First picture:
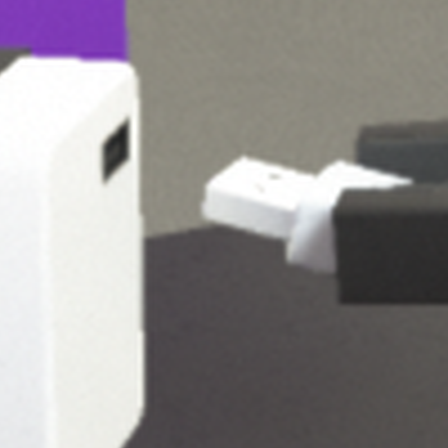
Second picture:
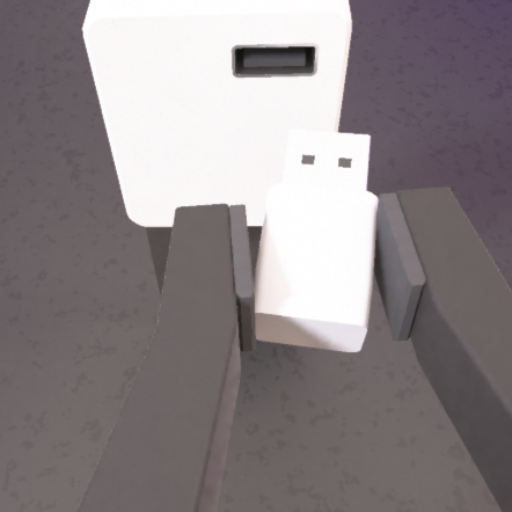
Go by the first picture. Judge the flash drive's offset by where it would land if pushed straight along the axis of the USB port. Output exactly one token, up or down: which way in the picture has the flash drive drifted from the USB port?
down
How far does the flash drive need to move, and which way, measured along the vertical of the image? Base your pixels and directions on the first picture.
3.8 mm toward the top
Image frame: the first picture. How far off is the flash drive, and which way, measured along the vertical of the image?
3.8 mm toward the bottom
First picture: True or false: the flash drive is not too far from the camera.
False
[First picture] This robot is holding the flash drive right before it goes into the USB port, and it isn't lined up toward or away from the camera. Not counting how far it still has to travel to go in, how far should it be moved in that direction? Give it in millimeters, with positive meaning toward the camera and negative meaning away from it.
+9.7 mm
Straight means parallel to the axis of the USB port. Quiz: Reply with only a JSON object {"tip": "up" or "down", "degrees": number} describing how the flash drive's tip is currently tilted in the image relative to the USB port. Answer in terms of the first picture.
{"tip": "up", "degrees": 10.9}
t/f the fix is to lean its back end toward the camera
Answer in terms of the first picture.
false
